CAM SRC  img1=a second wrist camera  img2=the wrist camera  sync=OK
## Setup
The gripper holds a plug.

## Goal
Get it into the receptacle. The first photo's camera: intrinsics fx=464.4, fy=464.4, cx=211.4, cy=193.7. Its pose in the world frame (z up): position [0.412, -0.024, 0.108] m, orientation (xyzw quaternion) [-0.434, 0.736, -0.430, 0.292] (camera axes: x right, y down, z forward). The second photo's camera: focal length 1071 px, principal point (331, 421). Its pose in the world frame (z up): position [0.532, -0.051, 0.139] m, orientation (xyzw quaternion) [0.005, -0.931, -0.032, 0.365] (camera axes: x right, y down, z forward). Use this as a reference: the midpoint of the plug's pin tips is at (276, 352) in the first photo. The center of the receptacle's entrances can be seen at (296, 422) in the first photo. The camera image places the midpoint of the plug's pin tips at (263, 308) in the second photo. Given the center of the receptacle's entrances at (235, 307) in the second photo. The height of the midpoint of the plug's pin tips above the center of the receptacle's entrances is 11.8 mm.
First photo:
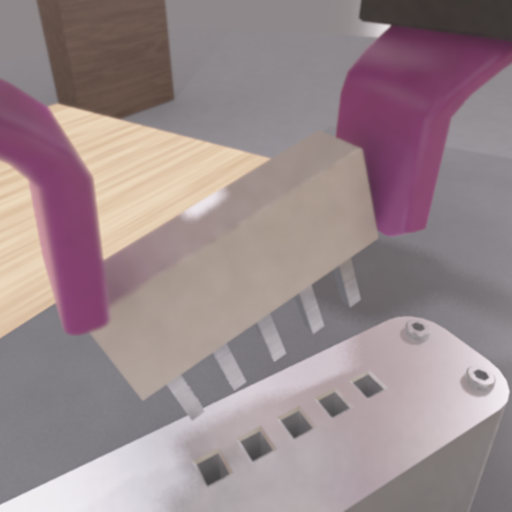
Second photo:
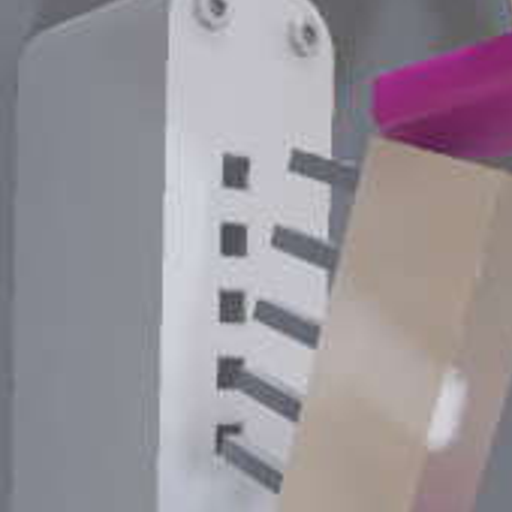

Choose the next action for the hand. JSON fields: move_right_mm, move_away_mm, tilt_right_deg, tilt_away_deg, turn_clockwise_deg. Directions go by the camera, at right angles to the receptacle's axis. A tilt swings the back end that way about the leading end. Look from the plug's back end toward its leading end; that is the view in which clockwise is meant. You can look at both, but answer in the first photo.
{"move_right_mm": 3.6, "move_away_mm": -3.8, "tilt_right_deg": 14, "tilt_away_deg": 10, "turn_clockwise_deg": -1}
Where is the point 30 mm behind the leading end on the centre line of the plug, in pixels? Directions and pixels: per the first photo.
(219, 219)
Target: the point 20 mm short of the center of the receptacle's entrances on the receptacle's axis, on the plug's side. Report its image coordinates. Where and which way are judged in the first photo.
(300, 334)
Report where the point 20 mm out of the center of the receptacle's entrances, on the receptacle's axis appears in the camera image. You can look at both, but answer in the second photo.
(350, 304)
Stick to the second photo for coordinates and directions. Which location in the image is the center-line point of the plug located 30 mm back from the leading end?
(462, 406)
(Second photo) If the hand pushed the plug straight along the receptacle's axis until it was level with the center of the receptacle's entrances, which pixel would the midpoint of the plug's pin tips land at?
(198, 310)
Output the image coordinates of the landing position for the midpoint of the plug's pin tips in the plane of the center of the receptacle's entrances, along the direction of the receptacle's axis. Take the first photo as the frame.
(275, 401)
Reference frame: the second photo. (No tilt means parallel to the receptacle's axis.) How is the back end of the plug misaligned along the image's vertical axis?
Tilted down
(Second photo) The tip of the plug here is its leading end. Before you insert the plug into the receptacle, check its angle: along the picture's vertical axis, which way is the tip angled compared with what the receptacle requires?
Up
